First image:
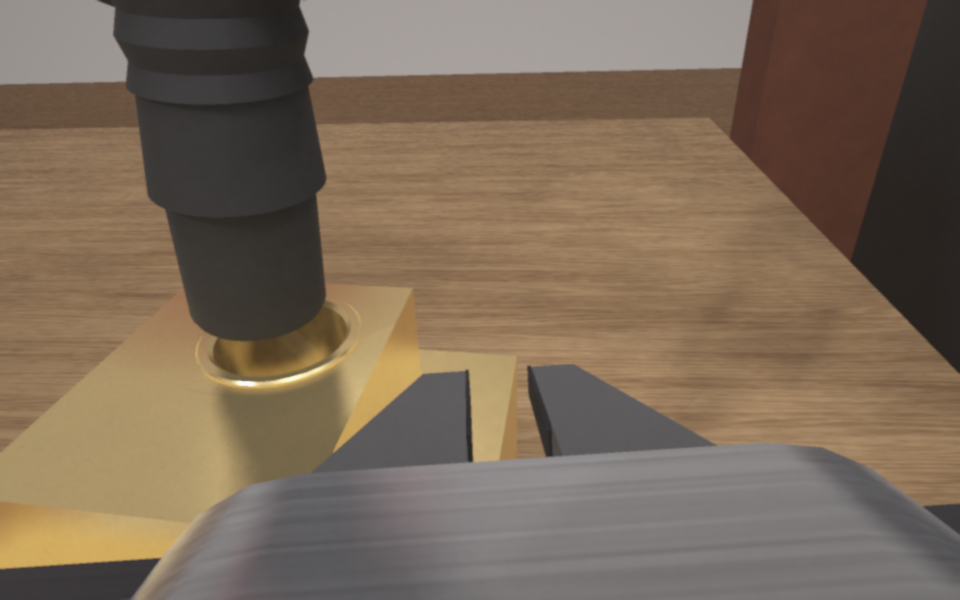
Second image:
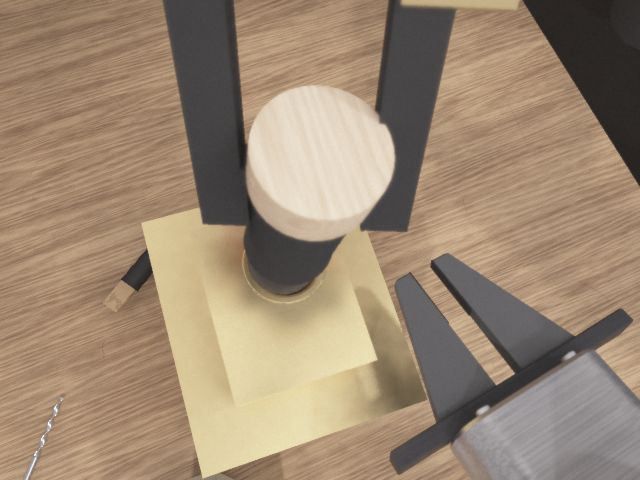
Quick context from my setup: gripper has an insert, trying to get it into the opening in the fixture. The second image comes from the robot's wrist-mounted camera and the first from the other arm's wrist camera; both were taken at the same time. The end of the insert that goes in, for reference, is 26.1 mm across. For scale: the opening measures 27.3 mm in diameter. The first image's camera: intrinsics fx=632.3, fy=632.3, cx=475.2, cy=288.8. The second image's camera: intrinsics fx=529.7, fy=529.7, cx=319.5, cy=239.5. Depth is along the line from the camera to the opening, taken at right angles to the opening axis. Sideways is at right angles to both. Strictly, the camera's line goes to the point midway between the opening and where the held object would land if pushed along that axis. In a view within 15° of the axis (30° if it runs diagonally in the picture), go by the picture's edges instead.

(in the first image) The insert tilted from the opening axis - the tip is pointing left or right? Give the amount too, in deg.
3° left
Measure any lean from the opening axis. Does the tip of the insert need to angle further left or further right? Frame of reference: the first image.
Further right
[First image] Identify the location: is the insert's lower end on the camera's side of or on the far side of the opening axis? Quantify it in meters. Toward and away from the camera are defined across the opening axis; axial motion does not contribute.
0.0005 m to the camera's side
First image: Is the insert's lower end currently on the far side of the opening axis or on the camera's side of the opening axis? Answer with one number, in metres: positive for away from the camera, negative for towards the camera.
-0.0005
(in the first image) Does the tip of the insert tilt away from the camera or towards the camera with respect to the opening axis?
away
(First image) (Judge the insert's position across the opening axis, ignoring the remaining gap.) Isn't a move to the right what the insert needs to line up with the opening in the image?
Yes
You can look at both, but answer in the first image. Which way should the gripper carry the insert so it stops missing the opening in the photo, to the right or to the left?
It should carry it to the right.
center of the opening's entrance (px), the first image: (280, 333)
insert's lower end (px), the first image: (260, 304)
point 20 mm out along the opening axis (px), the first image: (261, 247)
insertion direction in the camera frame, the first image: [0.03, 0.87, 0.50]
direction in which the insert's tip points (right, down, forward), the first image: [-0.04, 0.85, 0.53]
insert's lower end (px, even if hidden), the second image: (281, 261)
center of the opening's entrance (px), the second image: (285, 261)
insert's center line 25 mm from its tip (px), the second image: (288, 242)
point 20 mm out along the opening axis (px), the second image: (286, 247)
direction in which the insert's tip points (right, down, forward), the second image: [-0.16, 0.30, 0.94]
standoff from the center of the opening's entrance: 0.0080 m
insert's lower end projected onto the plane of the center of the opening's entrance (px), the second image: (281, 266)
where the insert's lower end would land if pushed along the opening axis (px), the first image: (268, 337)
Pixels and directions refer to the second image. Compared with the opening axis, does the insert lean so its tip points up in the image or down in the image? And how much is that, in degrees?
0°
